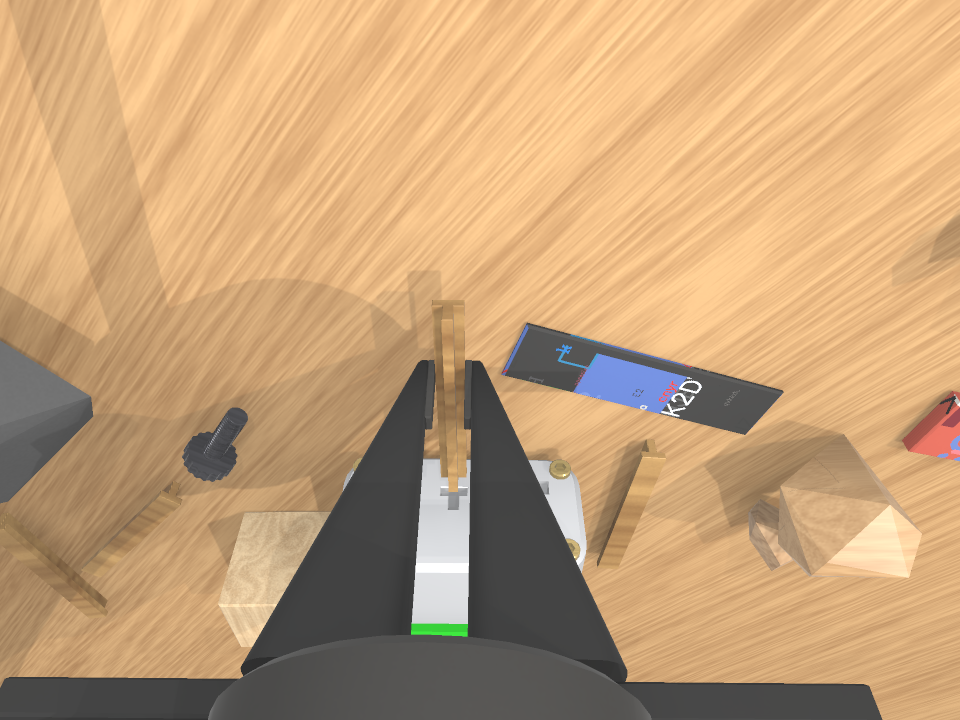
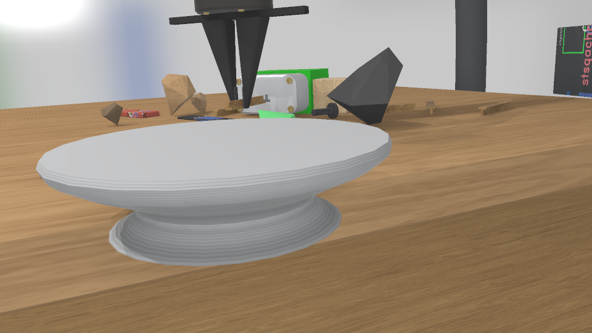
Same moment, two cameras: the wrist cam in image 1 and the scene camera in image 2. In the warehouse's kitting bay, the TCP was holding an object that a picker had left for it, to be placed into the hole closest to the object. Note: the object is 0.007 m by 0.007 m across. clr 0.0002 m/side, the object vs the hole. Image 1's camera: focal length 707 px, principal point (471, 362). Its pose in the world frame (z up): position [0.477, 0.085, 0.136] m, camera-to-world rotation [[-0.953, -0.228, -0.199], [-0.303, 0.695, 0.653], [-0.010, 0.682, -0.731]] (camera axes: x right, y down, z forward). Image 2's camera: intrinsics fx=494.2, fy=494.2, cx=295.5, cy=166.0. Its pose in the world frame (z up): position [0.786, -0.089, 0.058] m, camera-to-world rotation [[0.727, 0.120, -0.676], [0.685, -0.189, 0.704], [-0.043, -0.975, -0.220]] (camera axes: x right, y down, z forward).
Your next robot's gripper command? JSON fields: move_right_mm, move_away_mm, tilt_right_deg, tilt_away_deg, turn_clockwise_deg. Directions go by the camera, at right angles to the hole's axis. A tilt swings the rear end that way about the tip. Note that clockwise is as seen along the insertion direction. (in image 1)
{"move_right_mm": -0.1, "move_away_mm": 0.0, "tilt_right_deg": 1, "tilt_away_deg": 0, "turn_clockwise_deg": 0}
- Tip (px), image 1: (453, 481)
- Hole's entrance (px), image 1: (453, 498)
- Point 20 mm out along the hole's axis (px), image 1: (453, 452)
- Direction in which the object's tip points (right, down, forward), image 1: [0.00, 0.73, 0.68]
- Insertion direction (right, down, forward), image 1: [-0.01, 0.73, 0.68]
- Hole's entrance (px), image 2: (266, 98)
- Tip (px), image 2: (262, 99)
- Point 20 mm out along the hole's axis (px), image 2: (255, 100)
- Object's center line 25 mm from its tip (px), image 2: (249, 101)
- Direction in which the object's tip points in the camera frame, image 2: [0.43, -0.22, 0.88]
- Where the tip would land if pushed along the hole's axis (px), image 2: (266, 98)
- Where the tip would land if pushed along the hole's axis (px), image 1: (453, 498)
